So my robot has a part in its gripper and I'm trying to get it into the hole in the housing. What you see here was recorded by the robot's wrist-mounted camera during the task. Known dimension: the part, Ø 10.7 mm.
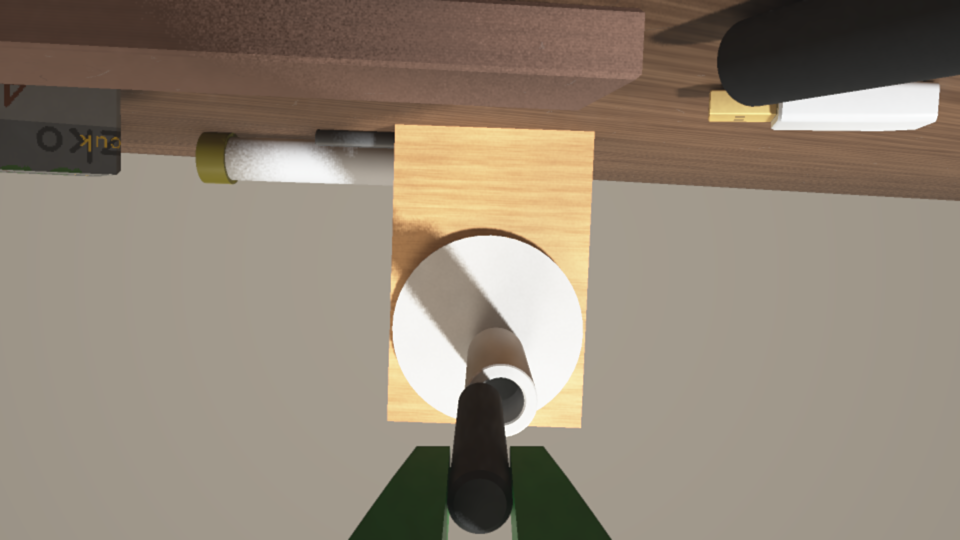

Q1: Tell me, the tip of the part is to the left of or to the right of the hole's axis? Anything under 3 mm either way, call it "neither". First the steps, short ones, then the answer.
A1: Leading end at (479, 403), hole at (500, 400)
Gap along the axis ≈ 1.2 mm
Pushed straight in, it lands at (479, 401)
Its miss has a component of 20.8 px to the left
Scale that way ≈ 4.11 px/mm
Offset = 20.8 / 4.11 = 5.1 mm
Answer: left
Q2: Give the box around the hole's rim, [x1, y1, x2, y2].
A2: [477, 377, 524, 424]
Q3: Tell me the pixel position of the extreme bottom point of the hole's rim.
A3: (500, 424)
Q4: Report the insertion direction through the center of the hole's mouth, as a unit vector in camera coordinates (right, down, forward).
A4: [0.00, -0.08, 1.00]
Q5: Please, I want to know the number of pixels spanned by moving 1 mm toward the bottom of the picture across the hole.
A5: 4.0
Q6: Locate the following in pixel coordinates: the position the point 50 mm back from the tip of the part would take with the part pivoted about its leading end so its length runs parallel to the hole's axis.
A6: (479, 471)
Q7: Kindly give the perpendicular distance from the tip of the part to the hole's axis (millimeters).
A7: 5.1 mm
